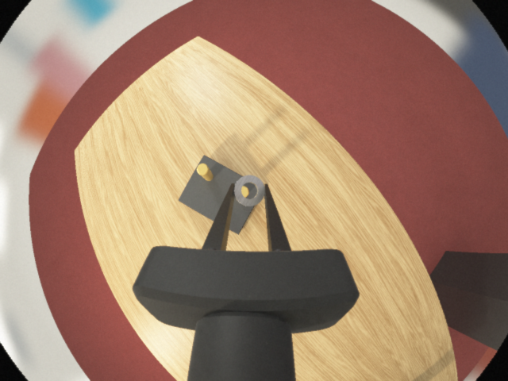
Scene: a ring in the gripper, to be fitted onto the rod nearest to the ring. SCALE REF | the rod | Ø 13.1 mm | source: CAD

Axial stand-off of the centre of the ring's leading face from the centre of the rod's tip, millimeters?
Can't tell exactly when looking along the axis: roughly 7 to 28 mm. A side view would help.
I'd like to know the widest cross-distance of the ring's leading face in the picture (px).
30
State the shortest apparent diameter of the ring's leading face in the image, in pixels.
30
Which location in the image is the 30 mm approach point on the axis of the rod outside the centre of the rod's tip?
(245, 190)
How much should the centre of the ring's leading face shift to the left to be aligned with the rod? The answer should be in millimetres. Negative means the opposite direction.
4.4
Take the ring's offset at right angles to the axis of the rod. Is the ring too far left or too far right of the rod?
right
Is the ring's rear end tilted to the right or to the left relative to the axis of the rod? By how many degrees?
Hard to tell from this view: probably between 42° left and 12° right. A closer look or another angle would help.
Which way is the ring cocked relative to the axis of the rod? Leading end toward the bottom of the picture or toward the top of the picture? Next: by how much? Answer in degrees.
Hard to tell from this view: somewhere between 17° up and 37° down. A closer look or another angle would help.
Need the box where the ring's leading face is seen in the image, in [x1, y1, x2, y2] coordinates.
[233, 175, 263, 206]
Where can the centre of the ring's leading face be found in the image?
(249, 190)
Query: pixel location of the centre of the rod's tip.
(243, 191)
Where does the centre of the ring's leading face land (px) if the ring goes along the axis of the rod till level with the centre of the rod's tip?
(247, 192)
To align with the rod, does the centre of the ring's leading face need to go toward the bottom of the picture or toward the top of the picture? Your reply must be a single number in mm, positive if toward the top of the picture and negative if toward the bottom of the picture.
0.2
